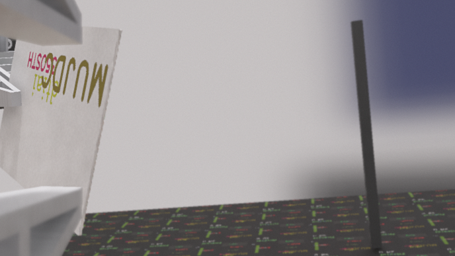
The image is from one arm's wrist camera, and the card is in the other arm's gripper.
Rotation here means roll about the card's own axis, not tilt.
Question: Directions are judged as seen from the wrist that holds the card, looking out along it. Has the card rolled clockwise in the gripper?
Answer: no

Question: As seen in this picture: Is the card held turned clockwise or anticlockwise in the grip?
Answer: clockwise

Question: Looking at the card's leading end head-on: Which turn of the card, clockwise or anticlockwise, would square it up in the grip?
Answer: anticlockwise

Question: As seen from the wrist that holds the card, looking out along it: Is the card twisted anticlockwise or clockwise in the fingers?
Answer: anticlockwise
